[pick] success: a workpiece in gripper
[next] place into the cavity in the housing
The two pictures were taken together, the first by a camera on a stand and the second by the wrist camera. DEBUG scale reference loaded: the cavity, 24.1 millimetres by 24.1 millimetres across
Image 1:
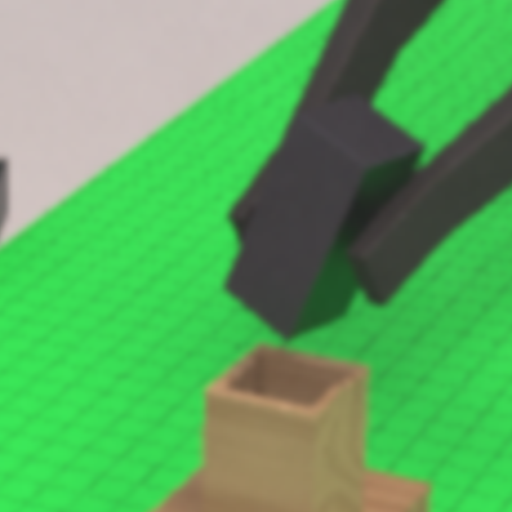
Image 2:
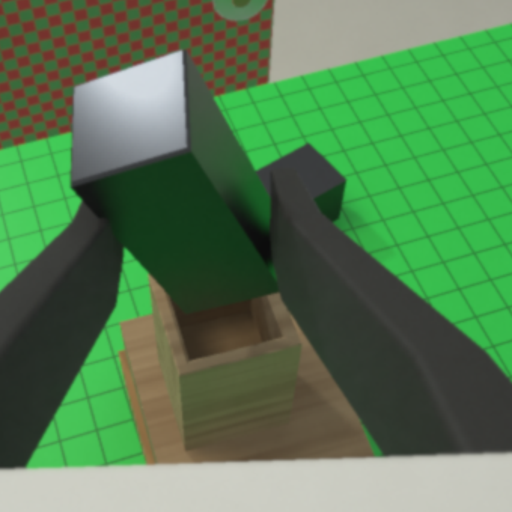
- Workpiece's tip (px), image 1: (282, 304)
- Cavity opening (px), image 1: (286, 377)
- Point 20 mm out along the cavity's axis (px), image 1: (288, 307)
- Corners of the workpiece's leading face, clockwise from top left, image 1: (223, 290), (279, 268), (341, 318), (285, 341)
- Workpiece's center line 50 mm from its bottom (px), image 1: (355, 144)
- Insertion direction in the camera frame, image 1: [0.08, 0.87, 0.49]
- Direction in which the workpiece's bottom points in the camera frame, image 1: [-0.21, 0.72, 0.67]
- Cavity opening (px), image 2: (222, 307)
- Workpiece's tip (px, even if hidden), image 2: (231, 260)
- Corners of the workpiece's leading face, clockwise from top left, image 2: (185, 232), (272, 209), (281, 291), (189, 312)
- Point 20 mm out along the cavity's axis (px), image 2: (223, 261)
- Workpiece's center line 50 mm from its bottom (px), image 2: (138, 131)
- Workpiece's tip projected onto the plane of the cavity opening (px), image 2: (230, 307)
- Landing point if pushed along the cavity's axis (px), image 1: (280, 375)
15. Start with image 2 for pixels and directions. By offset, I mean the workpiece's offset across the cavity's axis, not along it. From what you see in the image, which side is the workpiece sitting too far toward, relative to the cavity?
The right
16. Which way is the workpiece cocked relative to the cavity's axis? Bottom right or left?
Right
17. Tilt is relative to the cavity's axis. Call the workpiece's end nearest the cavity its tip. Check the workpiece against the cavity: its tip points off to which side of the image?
Right
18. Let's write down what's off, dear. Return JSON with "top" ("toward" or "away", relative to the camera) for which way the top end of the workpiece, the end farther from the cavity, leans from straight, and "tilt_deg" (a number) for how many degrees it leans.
{"top": "toward", "tilt_deg": 6}
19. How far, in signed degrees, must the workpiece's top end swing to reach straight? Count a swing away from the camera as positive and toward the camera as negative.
+6°
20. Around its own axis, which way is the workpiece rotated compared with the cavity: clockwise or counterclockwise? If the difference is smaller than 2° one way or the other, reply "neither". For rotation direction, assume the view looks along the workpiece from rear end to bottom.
Clockwise
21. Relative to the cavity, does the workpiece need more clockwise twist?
No.
